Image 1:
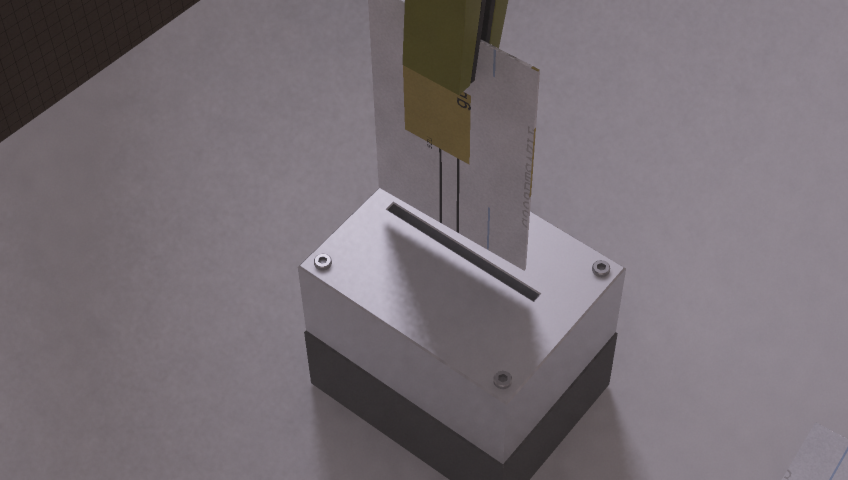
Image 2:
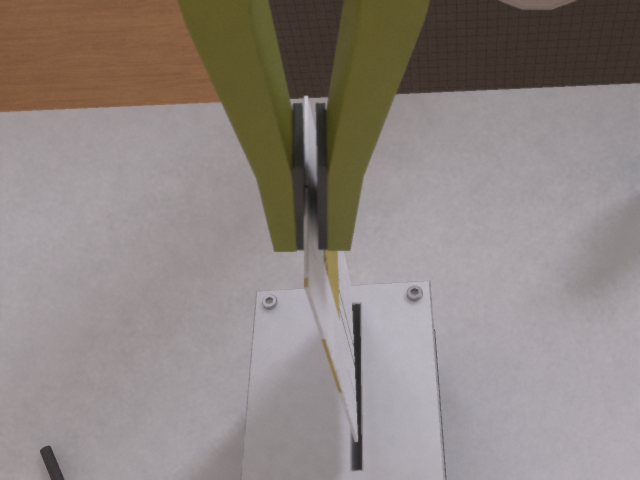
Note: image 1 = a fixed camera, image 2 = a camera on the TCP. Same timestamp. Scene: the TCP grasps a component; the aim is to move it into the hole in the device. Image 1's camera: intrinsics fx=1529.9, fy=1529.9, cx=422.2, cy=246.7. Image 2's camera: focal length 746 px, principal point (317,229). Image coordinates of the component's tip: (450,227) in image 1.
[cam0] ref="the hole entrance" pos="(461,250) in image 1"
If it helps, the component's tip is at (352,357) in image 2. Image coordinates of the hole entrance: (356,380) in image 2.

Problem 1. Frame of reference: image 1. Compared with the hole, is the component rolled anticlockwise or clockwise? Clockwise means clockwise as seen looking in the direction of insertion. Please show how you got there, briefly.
Across its tip, its midline runs from (383,189) to (521,268)
Matched to the hole, that would run from (385,187) to (519,270)
So it's rolled about 2° anticlockwise
Answer: anticlockwise
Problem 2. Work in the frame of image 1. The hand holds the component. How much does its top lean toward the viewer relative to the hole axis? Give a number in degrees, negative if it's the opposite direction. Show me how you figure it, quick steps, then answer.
Tip at (450,227)
50 mm back along its center line: (451,118)
If it were straight, that would be at (451,118)
The difference has a component of 0.1 px away from the viewer
At about 2.74 px/mm, that's 0.1 / 2.74 = 0.0 mm
Its top leans asin(0.0 / 50) = 0° that way
Answer: 0
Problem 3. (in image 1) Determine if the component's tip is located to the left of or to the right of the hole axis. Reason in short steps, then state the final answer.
Tip at (450,227), hole at (461,250)
Gap along the axis ≈ 8.1 mm
Pushed straight in, it lands at (450,243)
Its miss has a component of 11.0 px to the left
Scale that way ≈ 3.27 px/mm
Offset = 11.0 / 3.27 = 3.4 mm
Answer: left
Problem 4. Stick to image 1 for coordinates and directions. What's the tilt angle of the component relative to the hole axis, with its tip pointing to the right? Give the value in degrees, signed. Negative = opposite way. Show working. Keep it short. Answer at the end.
Tip at (450,227)
50 mm back along its center line: (451,118)
If it were straight, that would be at (451,118)
The difference has a component of 0.1 px to the left
At about 3.63 px/mm, that's 0.1 / 3.63 = 0.0 mm
Its top leans asin(0.0 / 50) = 0° that way
Answer: 0
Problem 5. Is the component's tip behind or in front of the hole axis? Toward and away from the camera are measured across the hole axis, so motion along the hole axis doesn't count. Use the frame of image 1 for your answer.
behind
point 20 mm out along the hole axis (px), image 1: (462,210)
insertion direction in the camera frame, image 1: [0.01, 0.59, 0.80]
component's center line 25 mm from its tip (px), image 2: (342,318)
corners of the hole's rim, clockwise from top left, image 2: (350,303), (360,303), (361,469), (351,469)
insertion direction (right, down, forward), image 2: [0.16, 0.58, 0.80]
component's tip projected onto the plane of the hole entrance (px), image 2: (355,368)
